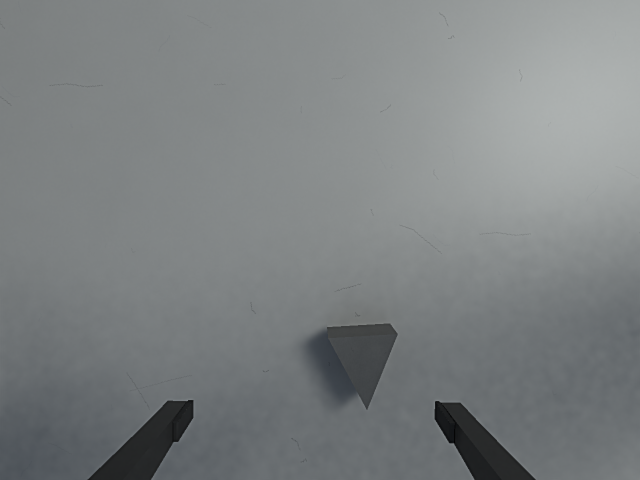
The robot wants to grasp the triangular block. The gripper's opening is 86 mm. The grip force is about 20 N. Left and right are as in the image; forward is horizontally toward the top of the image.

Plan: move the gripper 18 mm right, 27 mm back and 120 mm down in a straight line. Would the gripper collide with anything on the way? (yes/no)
no
